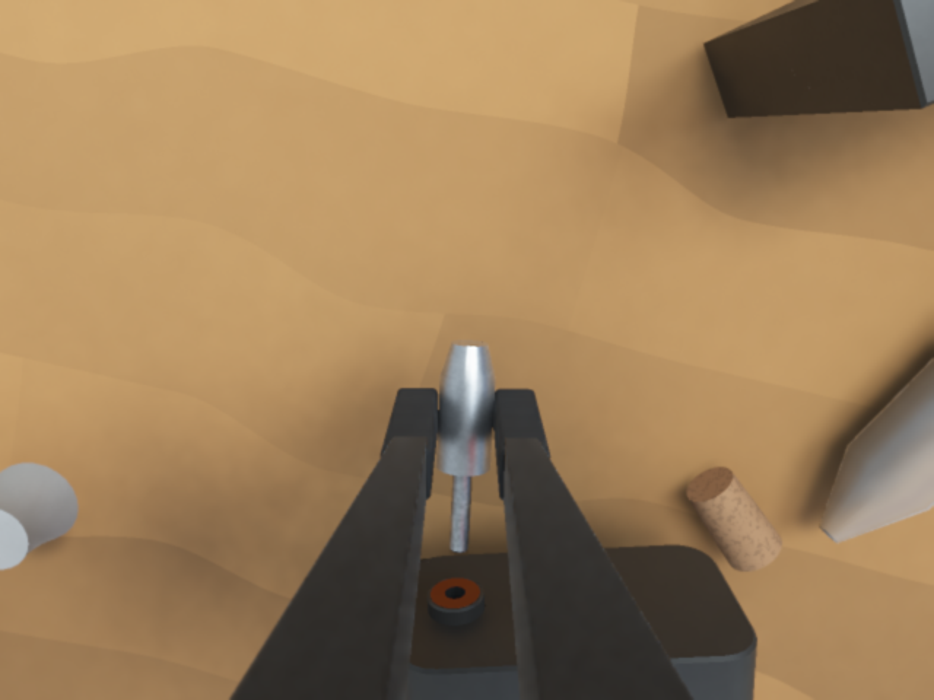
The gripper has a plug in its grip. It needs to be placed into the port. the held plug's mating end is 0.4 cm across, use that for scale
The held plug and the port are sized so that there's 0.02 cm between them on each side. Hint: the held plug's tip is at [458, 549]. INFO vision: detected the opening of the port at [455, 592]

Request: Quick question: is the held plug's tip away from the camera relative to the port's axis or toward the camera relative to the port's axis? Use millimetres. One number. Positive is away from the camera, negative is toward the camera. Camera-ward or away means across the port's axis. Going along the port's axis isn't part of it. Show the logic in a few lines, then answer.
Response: Leading end at [458, 549], port at [455, 592]
Gap along the axis ≈ 10.2 mm
Pushed straight in, it lands at [461, 592]
Its miss has a component of 0.4 px toward the camera
Scale that way ≈ 2.9 px/mm
Offset = 0.4 / 2.9 = 0.1 mm
So: -0.1
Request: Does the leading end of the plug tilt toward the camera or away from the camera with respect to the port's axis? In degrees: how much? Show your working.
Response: Leading end at [458, 549]
30 mm back along its center line: [466, 408]
If it were straight, that would be at [449, 413]
The difference has a component of 5.2 px away from the camera
At about 1.89 px/mm, that's 5.2 / 1.89 = 2.8 mm
Its back end leans asin(2.8 / 30) = 5° that way, so its leading end points toward the camera
So: 5 degrees toward
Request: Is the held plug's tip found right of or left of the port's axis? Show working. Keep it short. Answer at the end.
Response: Leading end at [458, 549], port at [455, 592]
Gap along the axis ≈ 10.2 mm
Pushed straight in, it lands at [461, 592]
Its miss has a component of 6.4 px right
Scale that way ≈ 4.81 px/mm
Offset = 6.4 / 4.81 = 1.3 mm
So: Right
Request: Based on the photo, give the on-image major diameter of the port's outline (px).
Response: 21
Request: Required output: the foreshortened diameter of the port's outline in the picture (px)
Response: 13
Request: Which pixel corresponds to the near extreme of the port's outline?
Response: [455, 599]
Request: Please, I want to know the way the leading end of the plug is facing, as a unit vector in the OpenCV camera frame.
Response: [-0.05, 0.98, 0.19]
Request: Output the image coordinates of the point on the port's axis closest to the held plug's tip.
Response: [452, 549]
